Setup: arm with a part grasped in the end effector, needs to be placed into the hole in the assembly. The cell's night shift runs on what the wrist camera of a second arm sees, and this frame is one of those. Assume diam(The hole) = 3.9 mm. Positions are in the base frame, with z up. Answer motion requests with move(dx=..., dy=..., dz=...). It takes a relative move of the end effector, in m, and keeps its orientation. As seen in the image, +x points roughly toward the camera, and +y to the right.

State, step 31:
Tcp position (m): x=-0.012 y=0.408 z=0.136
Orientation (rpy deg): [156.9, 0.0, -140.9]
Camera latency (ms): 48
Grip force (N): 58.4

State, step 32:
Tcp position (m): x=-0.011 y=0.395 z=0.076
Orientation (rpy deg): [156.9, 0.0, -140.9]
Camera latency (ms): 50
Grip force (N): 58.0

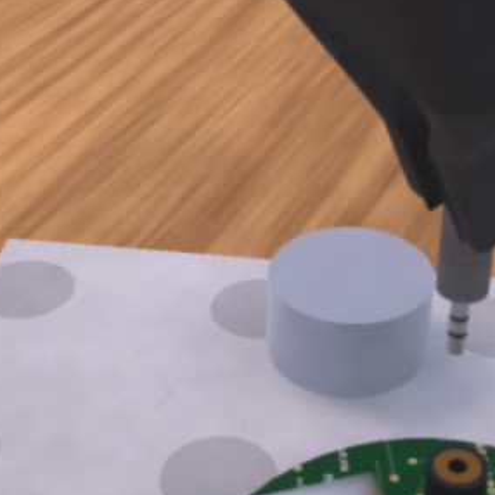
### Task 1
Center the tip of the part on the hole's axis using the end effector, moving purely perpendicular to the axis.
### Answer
move(dx=0.000, dy=0.003, dz=0.000)
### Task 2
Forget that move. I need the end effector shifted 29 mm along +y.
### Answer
move(dx=0.000, dy=0.029, dz=0.000)
